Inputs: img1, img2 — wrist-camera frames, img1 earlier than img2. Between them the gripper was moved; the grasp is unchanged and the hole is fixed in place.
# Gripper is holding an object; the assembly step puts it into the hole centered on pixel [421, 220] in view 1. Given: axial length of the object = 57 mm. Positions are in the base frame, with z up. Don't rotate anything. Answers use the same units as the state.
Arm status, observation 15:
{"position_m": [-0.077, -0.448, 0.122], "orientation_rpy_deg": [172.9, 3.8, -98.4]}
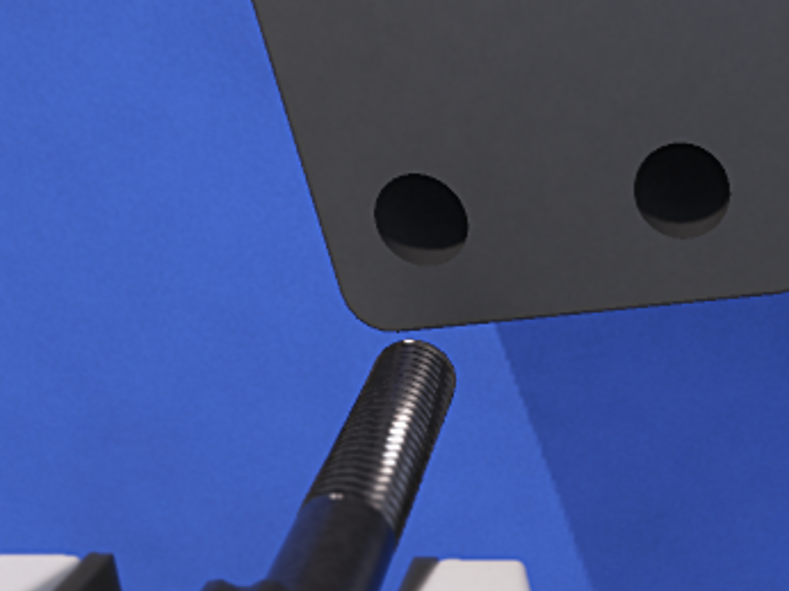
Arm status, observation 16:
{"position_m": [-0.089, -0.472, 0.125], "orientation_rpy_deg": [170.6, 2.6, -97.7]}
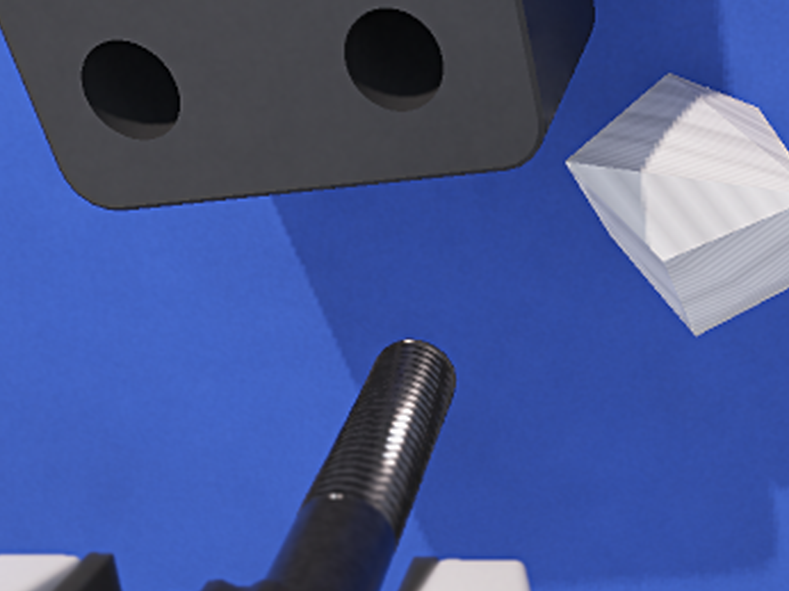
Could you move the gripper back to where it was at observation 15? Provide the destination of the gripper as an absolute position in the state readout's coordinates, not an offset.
[-0.077, -0.448, 0.122]
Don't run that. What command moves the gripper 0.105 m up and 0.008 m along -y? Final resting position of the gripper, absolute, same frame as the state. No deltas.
[-0.089, -0.480, 0.230]
